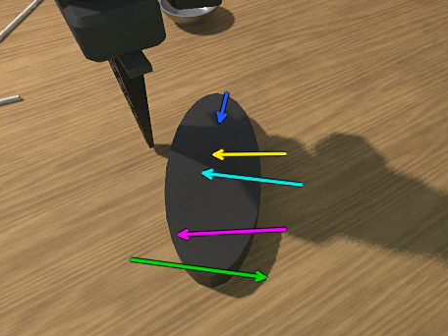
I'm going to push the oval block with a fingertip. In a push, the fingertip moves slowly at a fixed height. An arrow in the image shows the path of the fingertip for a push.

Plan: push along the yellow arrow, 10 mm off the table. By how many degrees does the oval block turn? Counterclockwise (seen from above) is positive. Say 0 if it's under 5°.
24
